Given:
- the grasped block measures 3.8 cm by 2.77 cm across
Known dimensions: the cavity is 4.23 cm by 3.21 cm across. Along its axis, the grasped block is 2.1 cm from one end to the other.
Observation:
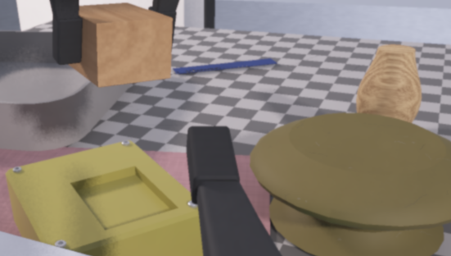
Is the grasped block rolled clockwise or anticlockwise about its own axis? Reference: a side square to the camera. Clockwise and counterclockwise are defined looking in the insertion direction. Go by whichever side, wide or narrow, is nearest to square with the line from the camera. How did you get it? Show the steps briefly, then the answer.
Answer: Across its bottom, its midline runs from (79, 73) to (147, 65)
Square to the camera, that would run from (77, 69) to (151, 69)
So it's rolled about 22° anticlockwise
Answer: anticlockwise

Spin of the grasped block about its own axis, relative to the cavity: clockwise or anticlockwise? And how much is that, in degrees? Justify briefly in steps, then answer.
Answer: Across its bottom, its midline runs from (79, 73) to (147, 65)
Matched to the cavity, that would run from (79, 73) to (147, 65)
So it's rolled about 0°
Answer: 0°
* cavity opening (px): (121, 194)
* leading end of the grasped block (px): (114, 69)
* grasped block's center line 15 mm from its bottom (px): (113, 29)
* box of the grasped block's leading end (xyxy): [63, 54, 170, 87]
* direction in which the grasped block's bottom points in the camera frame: [-0.01, 0.91, 0.42]
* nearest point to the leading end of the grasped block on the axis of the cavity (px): (111, 69)
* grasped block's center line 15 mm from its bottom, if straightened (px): (111, 29)
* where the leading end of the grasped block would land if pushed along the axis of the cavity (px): (123, 195)
